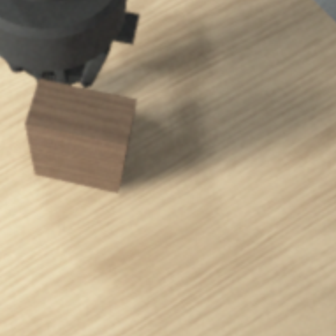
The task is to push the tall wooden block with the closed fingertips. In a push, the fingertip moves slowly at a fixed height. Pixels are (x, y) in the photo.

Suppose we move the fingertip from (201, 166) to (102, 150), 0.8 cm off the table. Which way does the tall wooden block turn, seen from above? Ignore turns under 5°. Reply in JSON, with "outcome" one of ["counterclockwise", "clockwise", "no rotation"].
{"outcome": "counterclockwise"}
